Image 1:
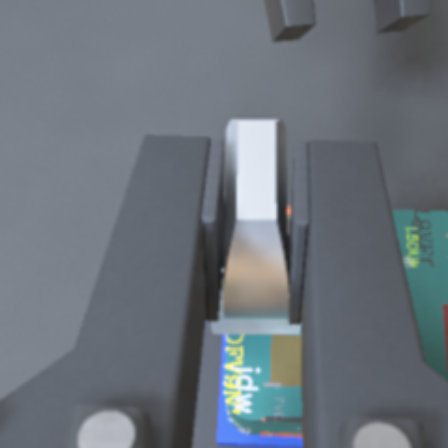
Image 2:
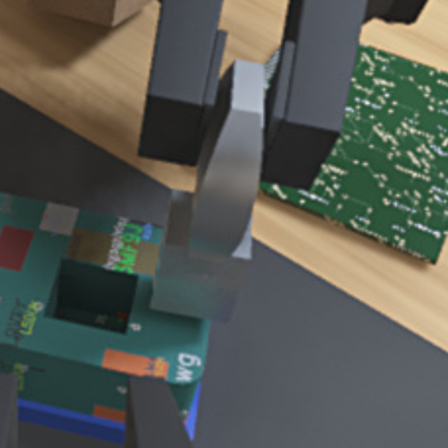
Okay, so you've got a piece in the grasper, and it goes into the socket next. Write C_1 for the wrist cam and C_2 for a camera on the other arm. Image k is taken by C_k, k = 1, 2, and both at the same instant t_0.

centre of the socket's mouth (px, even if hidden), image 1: (357, 290)
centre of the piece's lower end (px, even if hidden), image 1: (256, 293)
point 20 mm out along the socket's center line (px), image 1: (373, 248)
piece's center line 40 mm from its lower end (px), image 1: (256, 192)
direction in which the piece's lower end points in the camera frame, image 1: [0.01, 0.45, 0.89]
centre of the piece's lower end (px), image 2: (191, 288)
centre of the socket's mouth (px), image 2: (92, 295)
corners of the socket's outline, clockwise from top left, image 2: (61, 258), (139, 274), (126, 335), (42, 316)
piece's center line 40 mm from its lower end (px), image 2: (239, 119)
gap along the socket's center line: 4.6 mm
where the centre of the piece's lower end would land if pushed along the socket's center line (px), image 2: (187, 304)
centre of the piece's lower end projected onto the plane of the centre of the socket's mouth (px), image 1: (255, 302)
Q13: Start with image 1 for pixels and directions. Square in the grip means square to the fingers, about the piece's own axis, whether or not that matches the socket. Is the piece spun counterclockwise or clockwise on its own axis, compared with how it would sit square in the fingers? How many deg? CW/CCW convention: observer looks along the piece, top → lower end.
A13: counterclockwise, 2°
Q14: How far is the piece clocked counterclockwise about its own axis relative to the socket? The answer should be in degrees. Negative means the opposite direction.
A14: +2
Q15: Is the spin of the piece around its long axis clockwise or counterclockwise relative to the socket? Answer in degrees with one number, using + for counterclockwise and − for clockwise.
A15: +2
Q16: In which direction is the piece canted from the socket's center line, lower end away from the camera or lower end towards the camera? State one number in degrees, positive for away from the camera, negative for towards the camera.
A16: 0
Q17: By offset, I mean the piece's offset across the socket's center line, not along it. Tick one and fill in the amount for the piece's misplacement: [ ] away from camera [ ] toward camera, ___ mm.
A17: Toward camera, 6.0 mm
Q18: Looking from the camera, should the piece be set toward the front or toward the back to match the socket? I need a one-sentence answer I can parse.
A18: It should be set toward the back.
